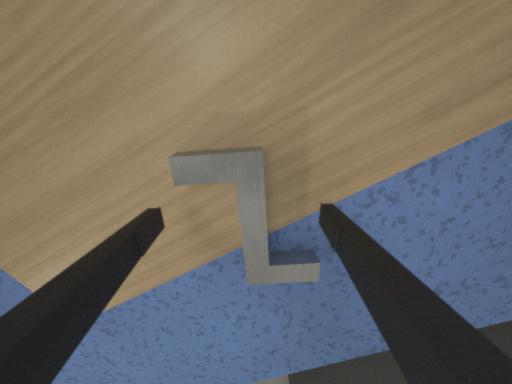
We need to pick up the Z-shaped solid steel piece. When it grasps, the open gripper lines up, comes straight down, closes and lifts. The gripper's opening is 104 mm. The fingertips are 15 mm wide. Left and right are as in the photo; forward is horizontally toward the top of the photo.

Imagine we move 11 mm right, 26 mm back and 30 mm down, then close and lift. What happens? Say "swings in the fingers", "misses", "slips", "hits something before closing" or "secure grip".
secure grip

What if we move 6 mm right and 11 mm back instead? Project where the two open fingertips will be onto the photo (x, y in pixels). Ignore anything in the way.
(174, 231) and (326, 227)
